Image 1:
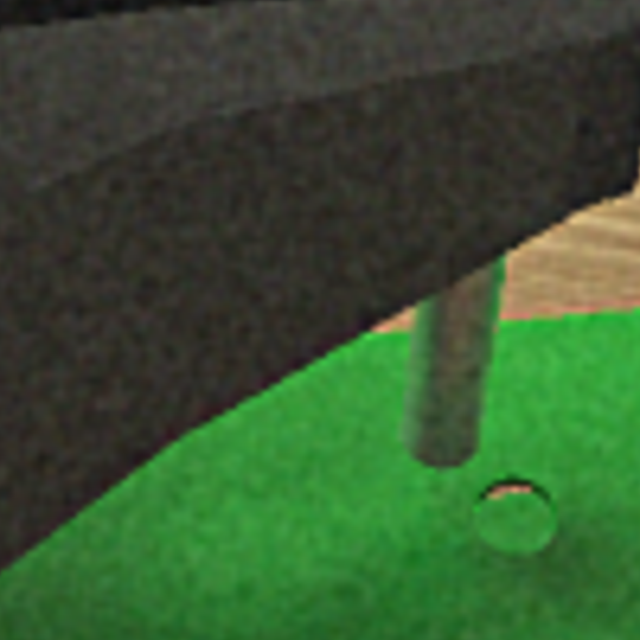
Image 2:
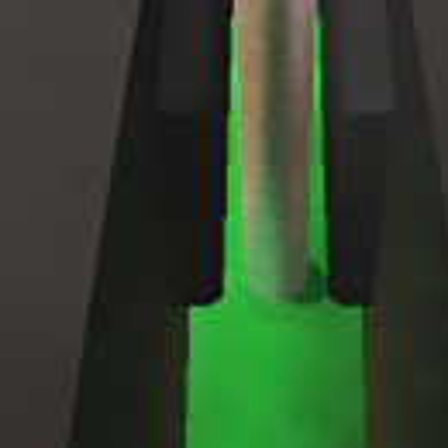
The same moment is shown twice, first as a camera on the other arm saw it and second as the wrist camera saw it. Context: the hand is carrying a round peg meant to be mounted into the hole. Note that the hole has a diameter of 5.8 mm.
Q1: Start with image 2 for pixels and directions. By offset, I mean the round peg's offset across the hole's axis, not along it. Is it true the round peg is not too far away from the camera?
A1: Yes
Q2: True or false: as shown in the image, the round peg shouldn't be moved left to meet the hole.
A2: True
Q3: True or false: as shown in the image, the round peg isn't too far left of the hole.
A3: False
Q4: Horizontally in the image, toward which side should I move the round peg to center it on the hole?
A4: The right.
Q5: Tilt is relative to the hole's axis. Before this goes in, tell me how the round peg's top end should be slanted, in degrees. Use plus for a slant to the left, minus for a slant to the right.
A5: -5°
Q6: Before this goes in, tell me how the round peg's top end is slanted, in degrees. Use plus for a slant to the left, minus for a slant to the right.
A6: +5°
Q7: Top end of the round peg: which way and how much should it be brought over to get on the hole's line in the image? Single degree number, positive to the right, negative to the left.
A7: 5°
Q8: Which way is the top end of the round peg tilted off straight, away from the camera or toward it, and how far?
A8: Away from the camera, 2 degrees
